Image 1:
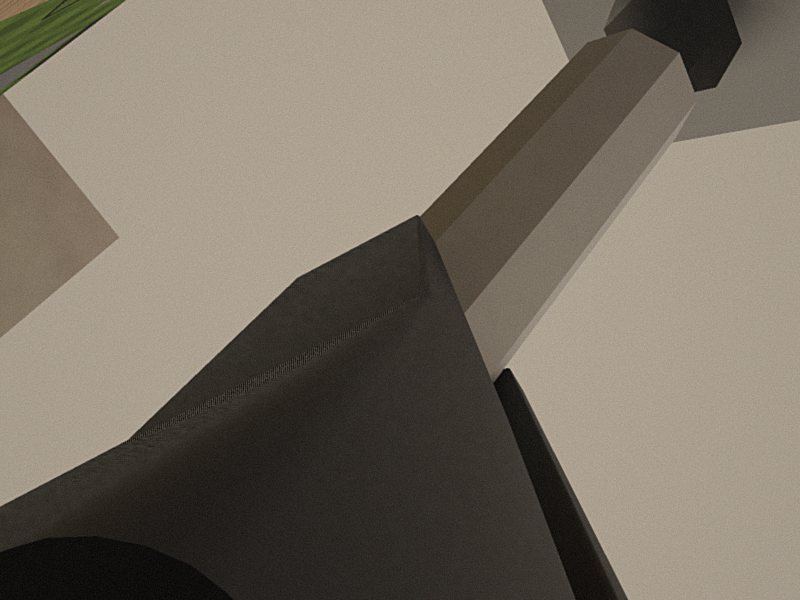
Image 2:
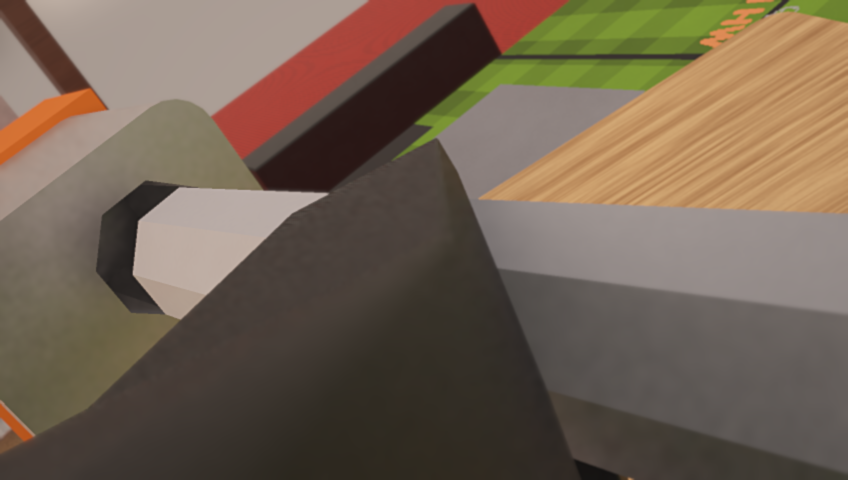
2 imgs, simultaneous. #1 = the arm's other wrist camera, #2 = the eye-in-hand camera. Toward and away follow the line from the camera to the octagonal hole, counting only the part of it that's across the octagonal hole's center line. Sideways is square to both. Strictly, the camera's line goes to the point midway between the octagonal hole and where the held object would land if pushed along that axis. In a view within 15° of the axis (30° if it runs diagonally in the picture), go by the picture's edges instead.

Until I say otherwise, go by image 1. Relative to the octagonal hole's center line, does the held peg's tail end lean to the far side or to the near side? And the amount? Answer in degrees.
0 degrees
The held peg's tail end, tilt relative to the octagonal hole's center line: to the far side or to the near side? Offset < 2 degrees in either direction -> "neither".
neither
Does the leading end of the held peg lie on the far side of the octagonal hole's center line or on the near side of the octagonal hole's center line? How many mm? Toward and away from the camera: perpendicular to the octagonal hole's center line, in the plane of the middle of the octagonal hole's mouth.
far side, 0.2 mm
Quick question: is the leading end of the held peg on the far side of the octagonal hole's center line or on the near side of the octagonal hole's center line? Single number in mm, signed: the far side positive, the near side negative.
0.2
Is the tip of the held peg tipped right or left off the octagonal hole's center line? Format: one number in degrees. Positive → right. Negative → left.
0
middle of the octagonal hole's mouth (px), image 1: (669, 35)
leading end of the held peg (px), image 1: (631, 90)
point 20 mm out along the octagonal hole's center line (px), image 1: (616, 96)
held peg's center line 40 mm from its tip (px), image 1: (501, 245)
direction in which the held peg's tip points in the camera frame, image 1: [0.58, -0.65, 0.50]
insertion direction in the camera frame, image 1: [0.58, -0.64, 0.50]
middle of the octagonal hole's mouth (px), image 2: (165, 248)
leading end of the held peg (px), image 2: (197, 252)
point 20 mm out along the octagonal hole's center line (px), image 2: (213, 258)
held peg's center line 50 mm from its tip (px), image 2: (378, 286)
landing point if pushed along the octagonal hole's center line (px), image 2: (159, 245)
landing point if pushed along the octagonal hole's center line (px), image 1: (673, 41)
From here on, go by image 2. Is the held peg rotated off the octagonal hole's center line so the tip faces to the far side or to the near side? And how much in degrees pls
0 degrees
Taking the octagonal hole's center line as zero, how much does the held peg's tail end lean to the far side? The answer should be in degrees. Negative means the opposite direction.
0
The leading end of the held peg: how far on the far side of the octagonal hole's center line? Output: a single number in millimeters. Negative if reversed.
-1.1
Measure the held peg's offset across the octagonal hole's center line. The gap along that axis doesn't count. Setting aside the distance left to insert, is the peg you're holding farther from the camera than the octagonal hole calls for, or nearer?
Nearer
